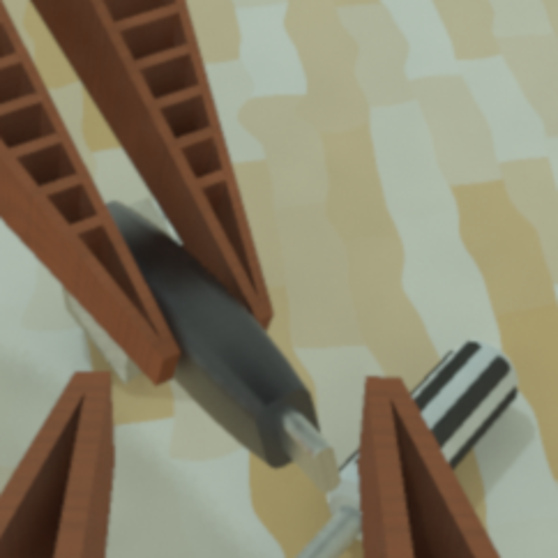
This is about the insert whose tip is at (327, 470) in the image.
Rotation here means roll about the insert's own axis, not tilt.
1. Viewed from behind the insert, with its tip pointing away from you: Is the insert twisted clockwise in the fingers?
Yes

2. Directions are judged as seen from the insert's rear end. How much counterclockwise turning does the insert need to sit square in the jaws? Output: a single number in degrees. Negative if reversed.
7
